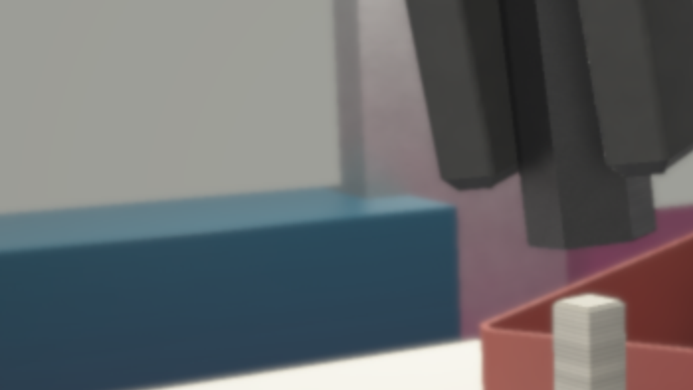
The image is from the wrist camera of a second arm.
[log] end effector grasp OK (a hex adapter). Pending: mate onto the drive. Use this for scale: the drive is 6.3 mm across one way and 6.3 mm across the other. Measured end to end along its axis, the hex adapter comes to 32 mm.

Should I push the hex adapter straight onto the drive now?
Not yet. Swing the hex adapter's top 6° right, pivoting on its bottom. Twist it 22° clockwise, as seen from its top. Shift the hex adapter 0.6 mm left and 1.6 mm to the far side. Then slide it straight on.
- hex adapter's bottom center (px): (592, 239)
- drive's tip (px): (588, 300)
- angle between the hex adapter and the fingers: 7°
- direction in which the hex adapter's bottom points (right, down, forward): [0.12, 0.99, 0.11]
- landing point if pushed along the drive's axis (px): (593, 303)
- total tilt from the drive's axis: 6°
